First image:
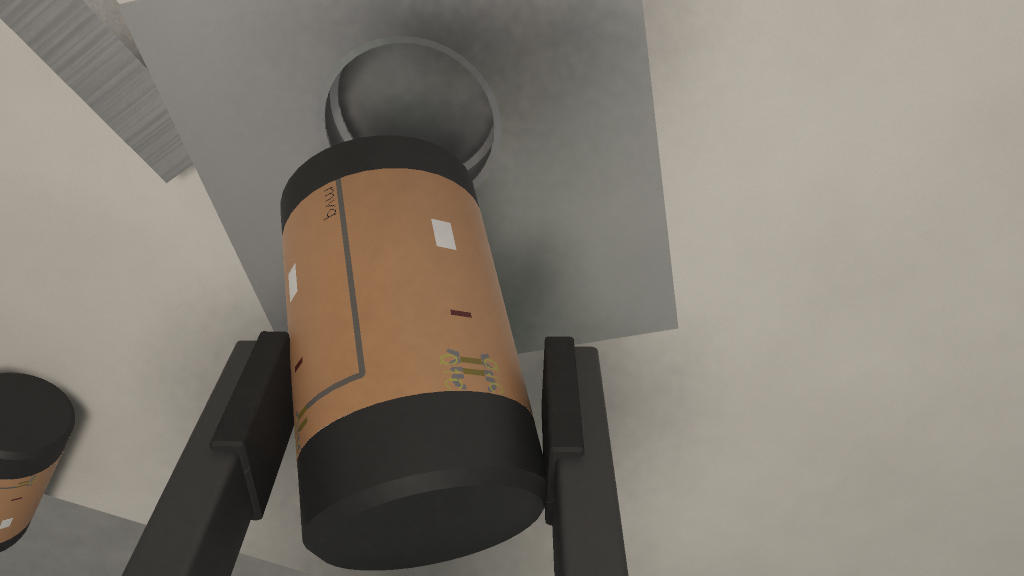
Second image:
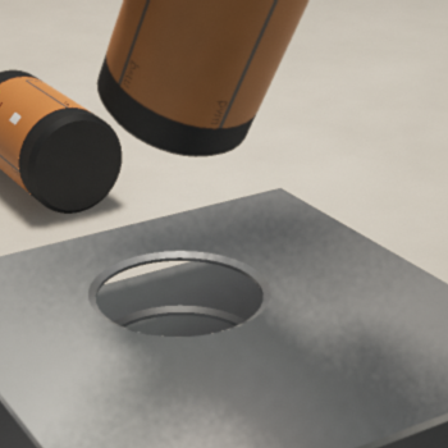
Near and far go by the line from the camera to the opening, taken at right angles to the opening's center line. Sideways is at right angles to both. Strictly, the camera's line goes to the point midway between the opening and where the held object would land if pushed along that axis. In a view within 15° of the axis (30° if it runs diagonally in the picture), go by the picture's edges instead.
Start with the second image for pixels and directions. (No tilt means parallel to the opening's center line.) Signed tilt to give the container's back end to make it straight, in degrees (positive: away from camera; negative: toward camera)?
+17°
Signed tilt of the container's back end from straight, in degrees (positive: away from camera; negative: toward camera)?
-17°
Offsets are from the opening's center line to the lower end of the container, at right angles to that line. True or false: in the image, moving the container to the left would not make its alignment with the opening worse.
False
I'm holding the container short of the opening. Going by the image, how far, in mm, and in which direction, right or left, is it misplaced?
1.6 mm, left
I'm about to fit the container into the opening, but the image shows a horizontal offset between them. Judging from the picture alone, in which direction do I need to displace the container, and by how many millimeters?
Right, 1.6 mm.
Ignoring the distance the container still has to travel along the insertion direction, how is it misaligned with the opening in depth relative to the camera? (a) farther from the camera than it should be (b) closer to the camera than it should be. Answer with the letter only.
a
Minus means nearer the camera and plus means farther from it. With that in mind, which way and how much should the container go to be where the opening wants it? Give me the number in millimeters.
-4.6 mm
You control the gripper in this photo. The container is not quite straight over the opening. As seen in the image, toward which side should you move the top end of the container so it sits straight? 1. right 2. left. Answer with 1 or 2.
2
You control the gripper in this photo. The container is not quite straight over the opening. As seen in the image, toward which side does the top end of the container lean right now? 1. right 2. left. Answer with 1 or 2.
1
